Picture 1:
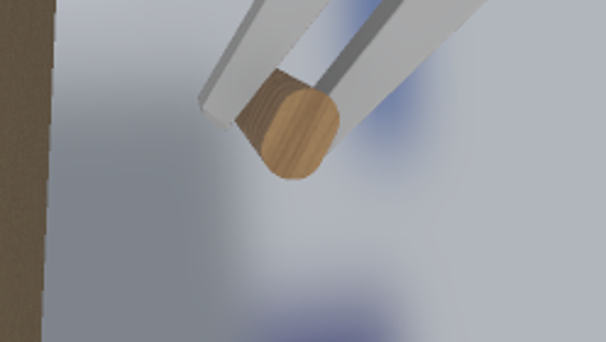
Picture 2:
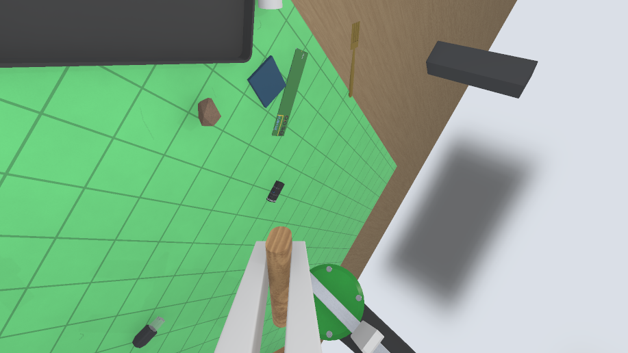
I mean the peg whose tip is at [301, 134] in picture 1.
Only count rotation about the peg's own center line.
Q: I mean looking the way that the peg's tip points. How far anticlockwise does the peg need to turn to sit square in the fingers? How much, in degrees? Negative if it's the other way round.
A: 11

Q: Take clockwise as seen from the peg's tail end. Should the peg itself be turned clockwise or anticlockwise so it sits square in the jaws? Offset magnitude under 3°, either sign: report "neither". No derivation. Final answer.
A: Anticlockwise

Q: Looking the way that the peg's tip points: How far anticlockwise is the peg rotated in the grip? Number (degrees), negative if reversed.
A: -11
